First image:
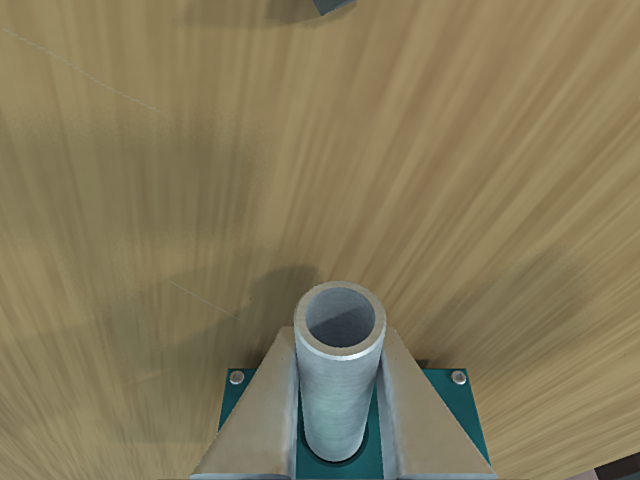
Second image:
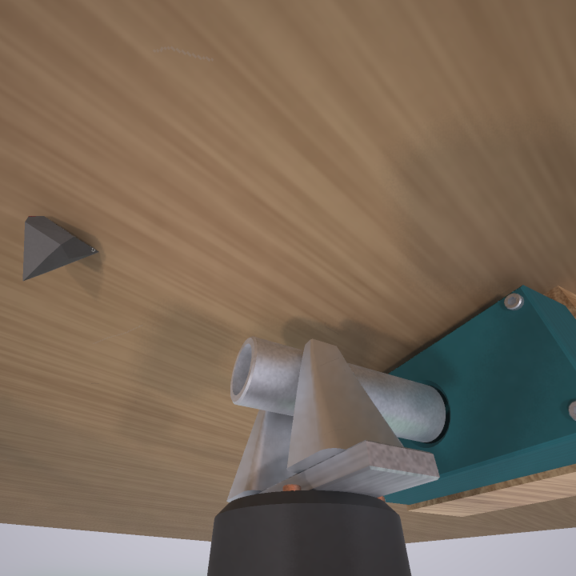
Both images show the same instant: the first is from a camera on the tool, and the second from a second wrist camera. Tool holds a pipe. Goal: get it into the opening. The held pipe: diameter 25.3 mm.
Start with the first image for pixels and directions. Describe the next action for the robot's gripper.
It's lined up and straight, so push it straight in.

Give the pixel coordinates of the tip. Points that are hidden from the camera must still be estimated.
(334, 429)

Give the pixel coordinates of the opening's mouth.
(334, 429)

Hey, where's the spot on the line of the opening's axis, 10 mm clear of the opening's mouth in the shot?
(334, 421)

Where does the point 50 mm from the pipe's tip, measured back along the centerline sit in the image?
(336, 379)

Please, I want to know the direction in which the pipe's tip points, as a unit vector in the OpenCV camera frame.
[0.01, 0.68, 0.73]

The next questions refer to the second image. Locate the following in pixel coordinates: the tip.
(422, 412)

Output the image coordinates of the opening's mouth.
(423, 412)

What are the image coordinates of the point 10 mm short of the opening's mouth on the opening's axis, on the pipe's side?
(406, 408)

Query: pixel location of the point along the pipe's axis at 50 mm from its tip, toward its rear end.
(331, 390)

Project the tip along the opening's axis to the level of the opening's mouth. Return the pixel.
(423, 412)

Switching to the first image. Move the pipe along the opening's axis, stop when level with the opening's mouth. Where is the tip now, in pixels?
(334, 429)
